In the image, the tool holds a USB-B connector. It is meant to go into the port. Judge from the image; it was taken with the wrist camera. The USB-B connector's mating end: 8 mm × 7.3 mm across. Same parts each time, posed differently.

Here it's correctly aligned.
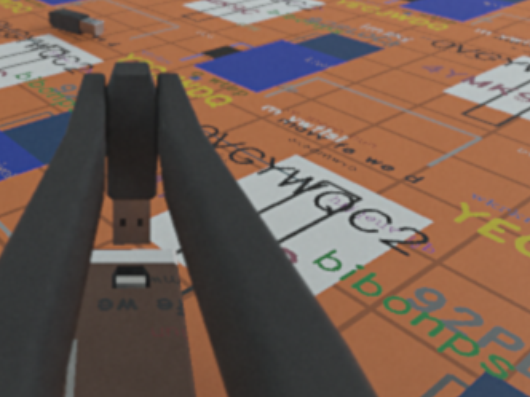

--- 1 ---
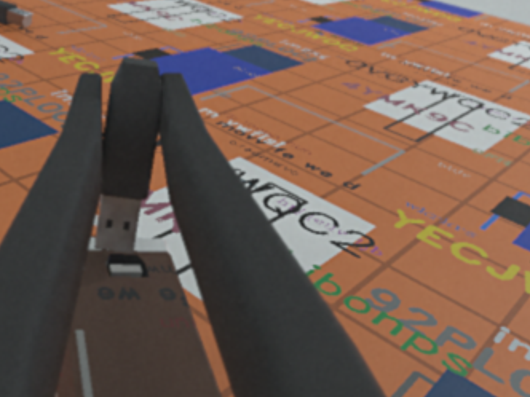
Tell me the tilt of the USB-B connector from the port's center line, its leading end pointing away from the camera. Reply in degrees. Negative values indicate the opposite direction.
-9
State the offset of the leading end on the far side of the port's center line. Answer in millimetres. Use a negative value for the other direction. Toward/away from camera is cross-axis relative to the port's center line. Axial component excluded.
2
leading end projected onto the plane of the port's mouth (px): (111, 256)
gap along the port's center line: 3 mm

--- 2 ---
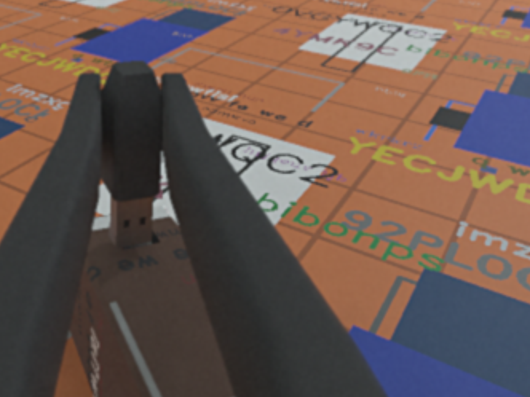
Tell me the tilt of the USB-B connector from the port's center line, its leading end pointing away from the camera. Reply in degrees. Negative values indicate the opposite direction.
0
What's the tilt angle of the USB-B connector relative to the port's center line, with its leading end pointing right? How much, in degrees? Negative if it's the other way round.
-1
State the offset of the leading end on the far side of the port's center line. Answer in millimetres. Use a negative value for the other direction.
-3
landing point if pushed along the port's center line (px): (128, 244)
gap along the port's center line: 2 mm

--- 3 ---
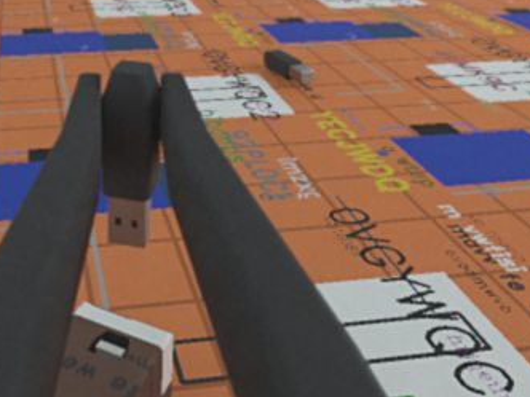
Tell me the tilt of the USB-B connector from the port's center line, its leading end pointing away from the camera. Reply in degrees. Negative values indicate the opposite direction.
-1
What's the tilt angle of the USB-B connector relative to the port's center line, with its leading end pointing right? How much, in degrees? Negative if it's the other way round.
0
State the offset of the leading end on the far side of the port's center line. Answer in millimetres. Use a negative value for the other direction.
0
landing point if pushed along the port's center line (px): (130, 346)
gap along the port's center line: 29 mm

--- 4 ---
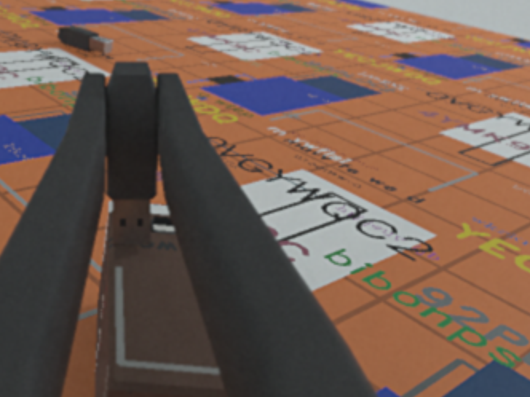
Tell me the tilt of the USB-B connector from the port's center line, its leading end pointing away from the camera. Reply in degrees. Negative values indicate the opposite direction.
6
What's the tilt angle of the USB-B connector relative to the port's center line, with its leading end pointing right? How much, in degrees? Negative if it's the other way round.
6
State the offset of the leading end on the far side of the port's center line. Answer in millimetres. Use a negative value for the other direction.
-9
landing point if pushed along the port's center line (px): (130, 241)
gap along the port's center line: 1 mm
